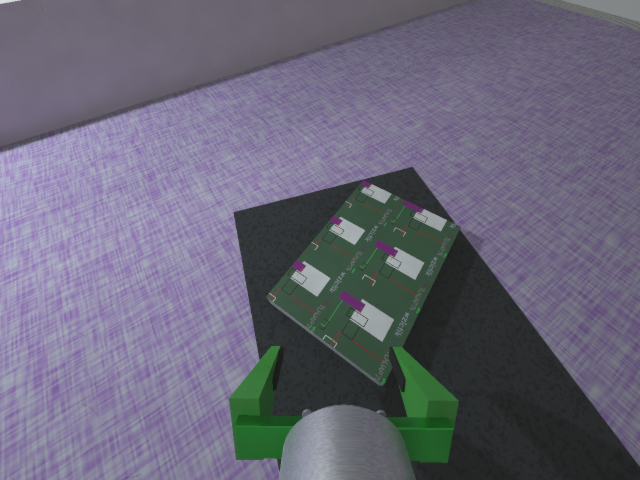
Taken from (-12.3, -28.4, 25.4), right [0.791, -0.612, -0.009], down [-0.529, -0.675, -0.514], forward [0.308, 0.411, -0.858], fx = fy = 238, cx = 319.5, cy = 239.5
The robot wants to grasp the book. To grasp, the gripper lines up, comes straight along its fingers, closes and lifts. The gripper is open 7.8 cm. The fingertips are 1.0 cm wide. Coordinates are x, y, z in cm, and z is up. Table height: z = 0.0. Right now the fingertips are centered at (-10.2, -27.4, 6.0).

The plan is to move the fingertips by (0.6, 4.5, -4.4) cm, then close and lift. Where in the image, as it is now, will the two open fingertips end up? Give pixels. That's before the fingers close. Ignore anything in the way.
(269, 312) and (348, 313)

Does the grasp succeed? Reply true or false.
false

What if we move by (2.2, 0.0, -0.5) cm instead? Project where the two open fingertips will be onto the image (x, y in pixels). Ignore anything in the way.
(307, 332) and (406, 333)

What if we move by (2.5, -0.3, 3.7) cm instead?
(310, 321) and (433, 322)

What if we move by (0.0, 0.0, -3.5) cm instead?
(289, 355) and (379, 356)

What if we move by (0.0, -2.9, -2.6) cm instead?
(308, 386) and (408, 387)
